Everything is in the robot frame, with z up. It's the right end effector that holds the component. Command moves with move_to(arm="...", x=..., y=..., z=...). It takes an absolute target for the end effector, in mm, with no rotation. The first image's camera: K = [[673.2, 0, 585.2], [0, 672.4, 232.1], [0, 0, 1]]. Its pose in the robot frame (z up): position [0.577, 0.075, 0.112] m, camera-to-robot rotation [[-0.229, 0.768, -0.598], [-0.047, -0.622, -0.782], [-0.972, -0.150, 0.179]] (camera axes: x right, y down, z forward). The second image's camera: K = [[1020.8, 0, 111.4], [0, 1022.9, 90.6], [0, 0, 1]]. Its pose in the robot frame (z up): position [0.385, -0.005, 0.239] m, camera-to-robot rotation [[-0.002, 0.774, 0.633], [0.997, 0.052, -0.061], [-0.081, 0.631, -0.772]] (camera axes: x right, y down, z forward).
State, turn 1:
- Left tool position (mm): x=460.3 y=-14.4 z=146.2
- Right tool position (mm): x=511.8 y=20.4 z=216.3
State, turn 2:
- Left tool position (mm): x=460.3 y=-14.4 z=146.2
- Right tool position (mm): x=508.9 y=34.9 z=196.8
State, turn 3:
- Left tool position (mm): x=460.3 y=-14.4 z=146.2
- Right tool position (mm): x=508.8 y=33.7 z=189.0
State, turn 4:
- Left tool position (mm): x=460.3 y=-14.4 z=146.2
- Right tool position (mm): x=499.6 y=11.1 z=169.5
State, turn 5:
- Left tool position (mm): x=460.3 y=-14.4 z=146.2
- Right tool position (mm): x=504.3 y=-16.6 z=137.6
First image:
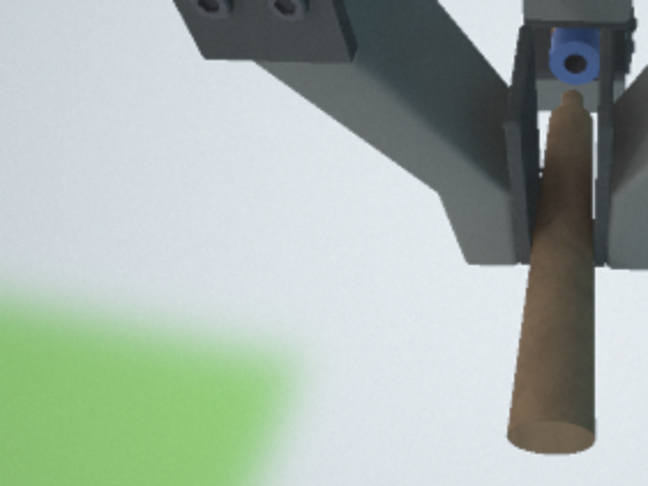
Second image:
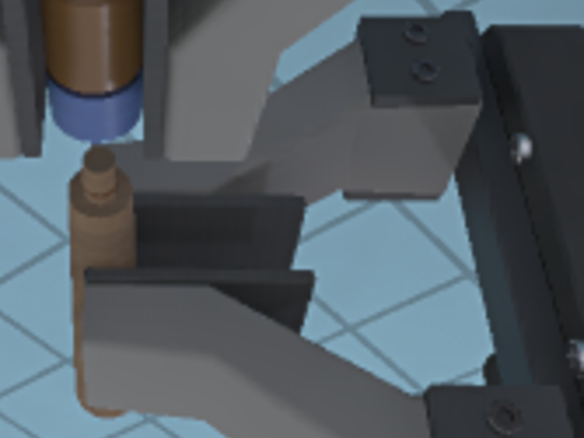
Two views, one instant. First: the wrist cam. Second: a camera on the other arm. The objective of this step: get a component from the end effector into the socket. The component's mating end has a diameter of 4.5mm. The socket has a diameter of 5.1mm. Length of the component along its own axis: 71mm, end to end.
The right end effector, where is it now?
x=504.3 y=-16.6 z=137.6
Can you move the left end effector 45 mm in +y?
move_to(arm="left", x=460.3, y=30.6, z=146.2)
